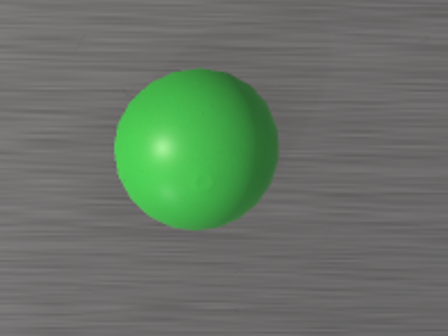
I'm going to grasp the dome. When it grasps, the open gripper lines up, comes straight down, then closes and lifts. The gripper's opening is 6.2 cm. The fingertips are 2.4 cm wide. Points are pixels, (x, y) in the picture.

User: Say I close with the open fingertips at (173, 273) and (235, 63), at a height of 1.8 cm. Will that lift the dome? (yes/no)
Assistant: no
